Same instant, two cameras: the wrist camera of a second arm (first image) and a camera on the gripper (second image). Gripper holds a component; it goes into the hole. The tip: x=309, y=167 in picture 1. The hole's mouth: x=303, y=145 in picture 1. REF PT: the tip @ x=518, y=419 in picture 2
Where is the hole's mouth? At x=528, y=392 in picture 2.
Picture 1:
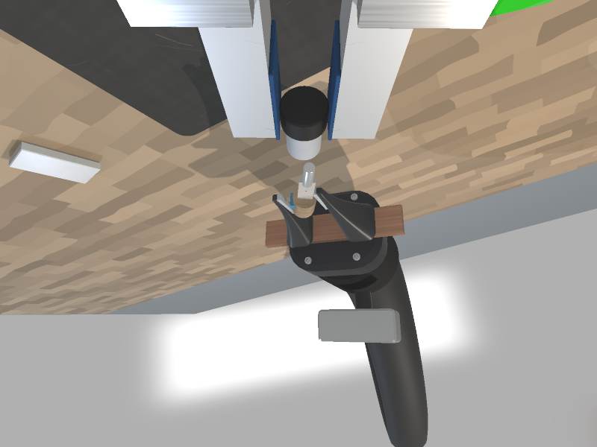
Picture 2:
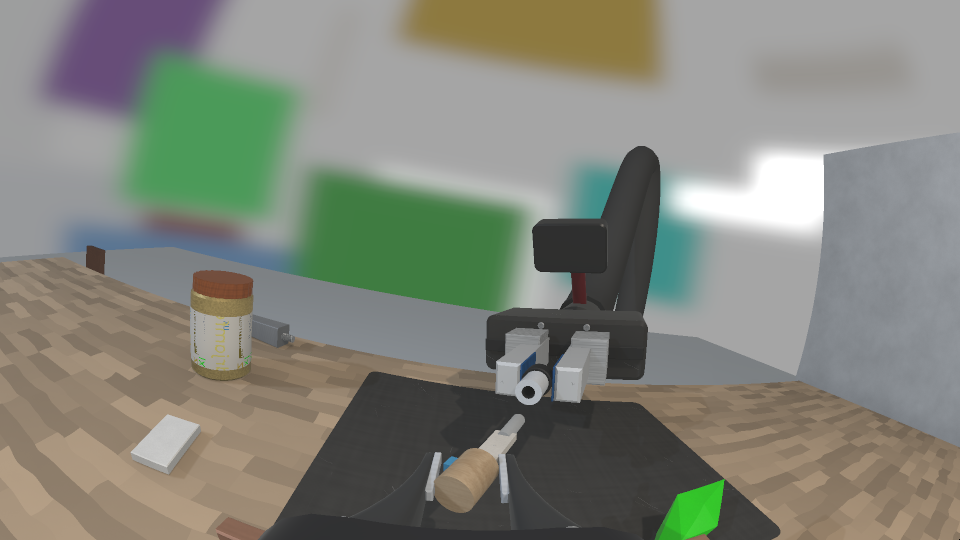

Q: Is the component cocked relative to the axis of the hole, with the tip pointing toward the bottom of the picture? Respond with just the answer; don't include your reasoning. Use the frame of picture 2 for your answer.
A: no
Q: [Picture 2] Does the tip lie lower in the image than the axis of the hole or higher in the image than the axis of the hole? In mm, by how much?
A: lower, 3.3 mm
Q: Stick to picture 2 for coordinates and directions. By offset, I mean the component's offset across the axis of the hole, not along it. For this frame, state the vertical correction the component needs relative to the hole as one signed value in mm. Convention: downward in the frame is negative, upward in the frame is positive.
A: +3.3 mm
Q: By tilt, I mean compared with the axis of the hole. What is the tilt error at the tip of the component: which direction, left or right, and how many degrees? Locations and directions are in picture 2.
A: Right, 2.6°
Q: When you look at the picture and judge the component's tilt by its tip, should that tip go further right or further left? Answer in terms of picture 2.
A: The tip should go further left.
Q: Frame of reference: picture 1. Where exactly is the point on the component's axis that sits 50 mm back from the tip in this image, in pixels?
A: x=303, y=205
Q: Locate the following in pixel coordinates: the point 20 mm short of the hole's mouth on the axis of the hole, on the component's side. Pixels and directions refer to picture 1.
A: x=303, y=169
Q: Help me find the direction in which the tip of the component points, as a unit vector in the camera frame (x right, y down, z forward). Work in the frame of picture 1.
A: [0.04, -0.29, -0.96]
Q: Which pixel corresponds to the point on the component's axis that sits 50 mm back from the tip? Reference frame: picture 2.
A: x=459, y=487
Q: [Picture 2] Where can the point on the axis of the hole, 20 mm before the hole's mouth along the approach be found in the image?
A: x=515, y=407
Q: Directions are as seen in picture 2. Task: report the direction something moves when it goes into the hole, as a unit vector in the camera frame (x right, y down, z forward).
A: [0.40, 0.02, 0.92]
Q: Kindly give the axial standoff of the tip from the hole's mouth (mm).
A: 24.1 mm
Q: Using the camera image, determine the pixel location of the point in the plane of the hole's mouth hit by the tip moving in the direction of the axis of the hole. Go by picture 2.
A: x=533, y=399
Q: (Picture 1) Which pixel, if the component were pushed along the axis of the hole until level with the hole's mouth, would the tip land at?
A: x=310, y=137
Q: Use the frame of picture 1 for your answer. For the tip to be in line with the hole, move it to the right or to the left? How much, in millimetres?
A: left, 2.7 mm
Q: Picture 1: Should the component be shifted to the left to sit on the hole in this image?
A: Yes
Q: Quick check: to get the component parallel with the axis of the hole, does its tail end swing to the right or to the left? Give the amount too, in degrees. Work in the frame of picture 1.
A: right, 2.7°
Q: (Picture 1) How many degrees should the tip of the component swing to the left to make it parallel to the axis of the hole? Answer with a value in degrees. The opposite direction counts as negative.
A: 2.7
